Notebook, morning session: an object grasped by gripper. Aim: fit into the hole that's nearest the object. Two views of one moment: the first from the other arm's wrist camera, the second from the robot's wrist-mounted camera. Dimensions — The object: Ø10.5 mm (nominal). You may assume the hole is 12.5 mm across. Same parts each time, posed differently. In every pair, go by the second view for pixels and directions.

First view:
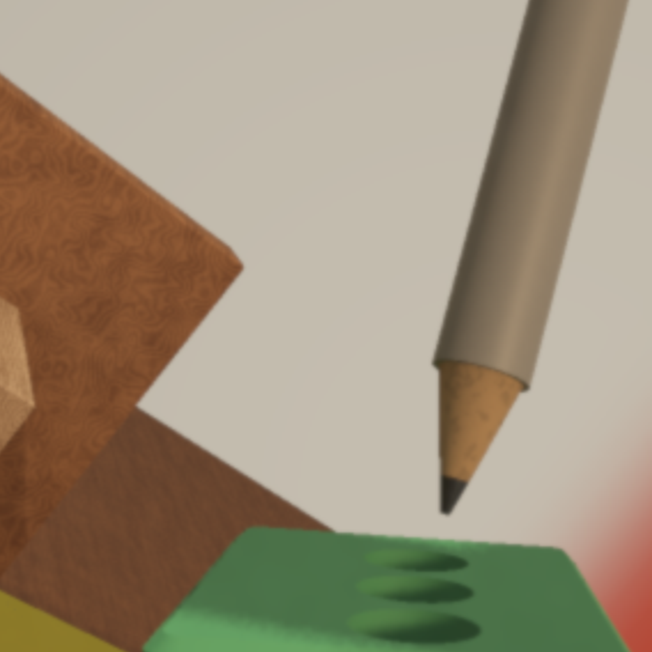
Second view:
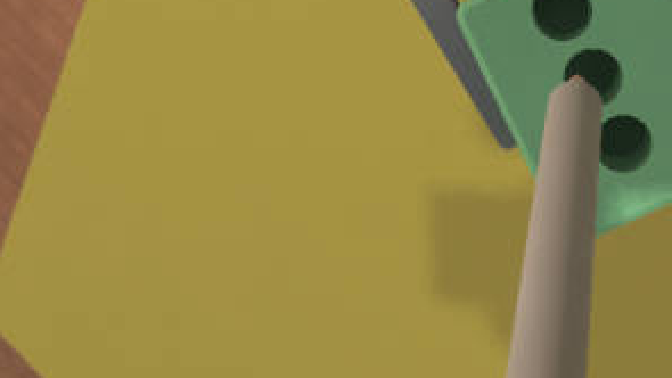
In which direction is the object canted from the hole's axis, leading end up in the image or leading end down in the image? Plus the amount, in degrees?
Up, 17°
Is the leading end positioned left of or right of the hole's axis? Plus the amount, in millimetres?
Left, 3.3 mm
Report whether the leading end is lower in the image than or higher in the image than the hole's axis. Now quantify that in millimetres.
Higher, 1.4 mm
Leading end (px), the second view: (578, 75)
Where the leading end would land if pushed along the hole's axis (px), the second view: (577, 71)

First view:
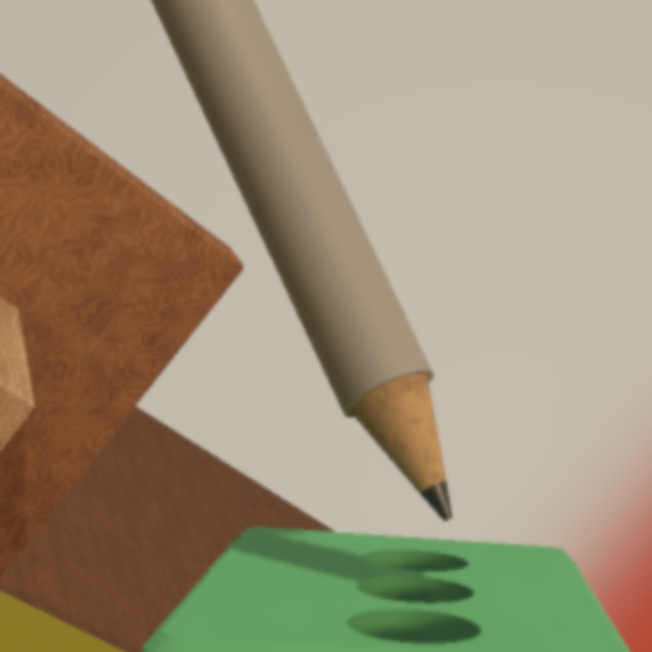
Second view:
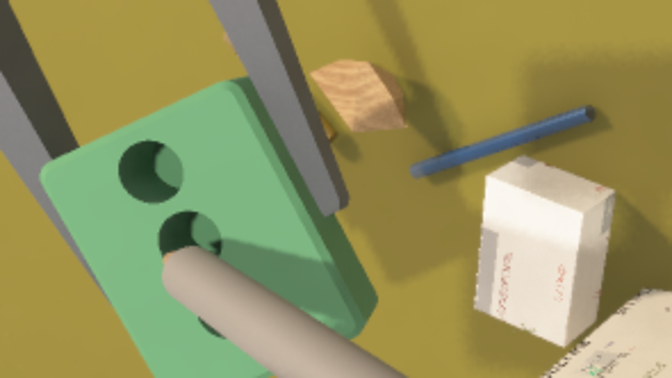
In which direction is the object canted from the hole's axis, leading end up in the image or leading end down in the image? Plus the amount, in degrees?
Up, 4°
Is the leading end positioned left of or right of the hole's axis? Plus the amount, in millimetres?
Left, 2.6 mm
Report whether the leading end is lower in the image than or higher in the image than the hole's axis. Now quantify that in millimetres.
Lower, 1.3 mm
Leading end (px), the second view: (165, 255)
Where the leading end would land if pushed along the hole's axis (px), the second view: (177, 248)
